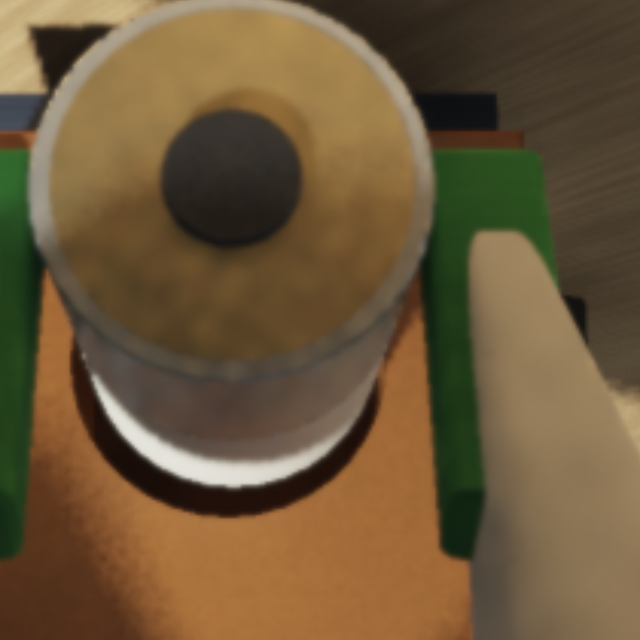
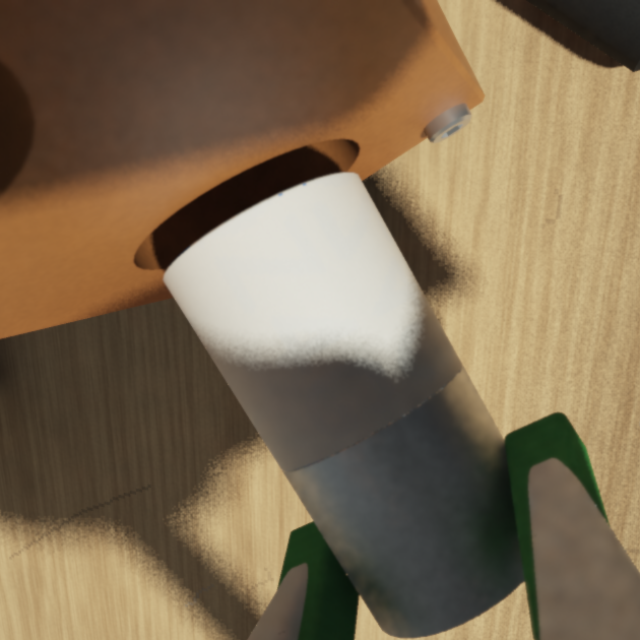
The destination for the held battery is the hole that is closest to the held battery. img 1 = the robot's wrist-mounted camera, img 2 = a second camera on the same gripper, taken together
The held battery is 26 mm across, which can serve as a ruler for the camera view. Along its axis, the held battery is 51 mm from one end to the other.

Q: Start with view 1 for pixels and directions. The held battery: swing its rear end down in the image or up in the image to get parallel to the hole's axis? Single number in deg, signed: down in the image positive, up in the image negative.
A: 0.0

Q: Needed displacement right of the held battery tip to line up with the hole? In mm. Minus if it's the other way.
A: -1

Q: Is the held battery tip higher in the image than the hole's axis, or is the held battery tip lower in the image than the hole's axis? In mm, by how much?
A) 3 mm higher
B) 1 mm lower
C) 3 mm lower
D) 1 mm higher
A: D

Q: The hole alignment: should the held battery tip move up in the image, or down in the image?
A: Down
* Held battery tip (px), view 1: (234, 342)
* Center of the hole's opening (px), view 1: (228, 359)
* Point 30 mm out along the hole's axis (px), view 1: (227, 280)
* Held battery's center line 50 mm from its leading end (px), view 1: (231, 181)
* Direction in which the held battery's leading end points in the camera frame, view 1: [0.00, 0.24, 0.97]
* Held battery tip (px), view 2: (263, 228)
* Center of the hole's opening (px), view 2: (252, 208)
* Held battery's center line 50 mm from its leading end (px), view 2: (463, 569)
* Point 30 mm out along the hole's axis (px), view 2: (379, 427)
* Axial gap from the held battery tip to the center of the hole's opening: 2 mm
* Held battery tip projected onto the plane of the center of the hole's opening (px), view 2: (252, 210)
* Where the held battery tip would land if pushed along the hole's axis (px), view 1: (234, 347)
